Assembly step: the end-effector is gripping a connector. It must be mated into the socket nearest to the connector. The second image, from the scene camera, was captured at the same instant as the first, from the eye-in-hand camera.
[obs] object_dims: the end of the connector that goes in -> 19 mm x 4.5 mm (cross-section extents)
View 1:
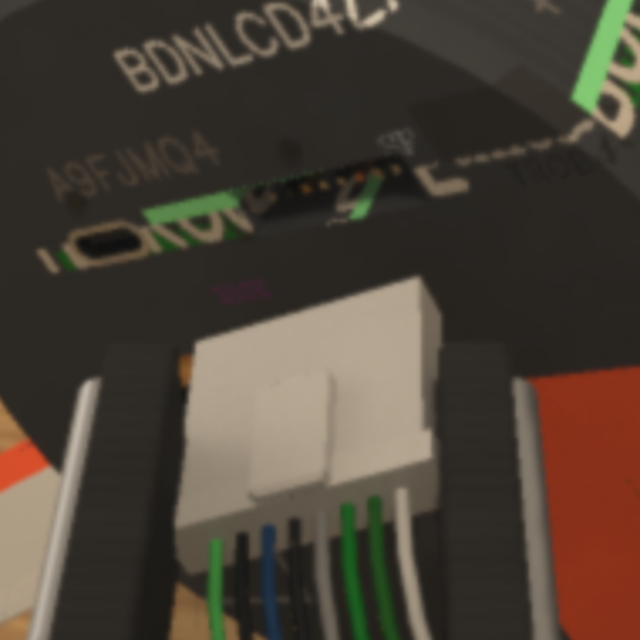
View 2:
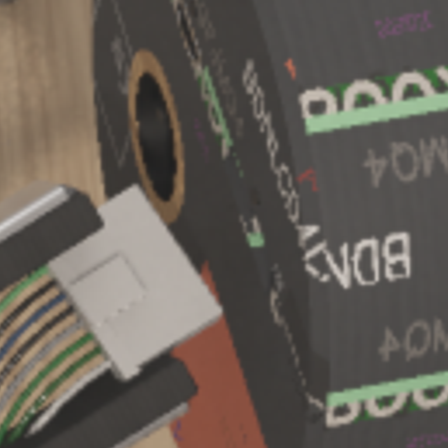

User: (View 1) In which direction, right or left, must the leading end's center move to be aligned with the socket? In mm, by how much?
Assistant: left, 4.1 mm
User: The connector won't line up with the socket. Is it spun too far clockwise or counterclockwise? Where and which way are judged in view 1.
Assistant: It's spun 12° too far clockwise.
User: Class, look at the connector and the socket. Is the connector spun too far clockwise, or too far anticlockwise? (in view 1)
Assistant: clockwise
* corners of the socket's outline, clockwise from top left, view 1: (225, 192), (399, 153), (432, 202), (257, 237)
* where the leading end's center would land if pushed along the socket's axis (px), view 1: (358, 244)
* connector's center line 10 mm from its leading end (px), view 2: (109, 294)
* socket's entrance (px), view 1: (325, 197)
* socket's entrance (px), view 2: (248, 219)
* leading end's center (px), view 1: (318, 325)
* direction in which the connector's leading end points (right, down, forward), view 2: [0.85, -0.53, 0.02]
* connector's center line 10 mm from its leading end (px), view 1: (311, 451)
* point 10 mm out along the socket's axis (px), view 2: (169, 233)
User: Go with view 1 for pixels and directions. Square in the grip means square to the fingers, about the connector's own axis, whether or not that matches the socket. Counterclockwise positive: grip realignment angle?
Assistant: -22°
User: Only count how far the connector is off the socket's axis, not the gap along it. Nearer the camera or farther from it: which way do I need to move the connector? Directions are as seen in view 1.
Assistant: Nearer the camera.
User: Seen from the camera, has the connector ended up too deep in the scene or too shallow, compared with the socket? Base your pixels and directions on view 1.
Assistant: Too deep
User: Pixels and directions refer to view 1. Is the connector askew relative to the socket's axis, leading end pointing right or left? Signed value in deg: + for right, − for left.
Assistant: -20
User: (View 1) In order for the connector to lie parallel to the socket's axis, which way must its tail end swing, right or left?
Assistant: left
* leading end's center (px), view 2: (178, 251)
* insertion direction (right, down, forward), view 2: [0.98, -0.18, 0.09]
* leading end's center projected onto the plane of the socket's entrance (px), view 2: (241, 239)
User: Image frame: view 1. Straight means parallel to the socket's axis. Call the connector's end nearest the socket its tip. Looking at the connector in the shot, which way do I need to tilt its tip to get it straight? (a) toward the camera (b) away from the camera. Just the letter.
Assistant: a
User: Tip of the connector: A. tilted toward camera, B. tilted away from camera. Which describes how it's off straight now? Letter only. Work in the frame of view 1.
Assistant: B
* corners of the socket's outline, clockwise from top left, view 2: (230, 139), (275, 278), (267, 298), (222, 161)
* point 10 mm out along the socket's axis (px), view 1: (271, 297)
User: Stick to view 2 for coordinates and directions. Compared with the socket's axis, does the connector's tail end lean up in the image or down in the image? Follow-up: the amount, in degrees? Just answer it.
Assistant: down, 22°
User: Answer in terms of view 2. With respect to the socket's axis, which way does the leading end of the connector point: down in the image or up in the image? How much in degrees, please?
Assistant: up, 22°
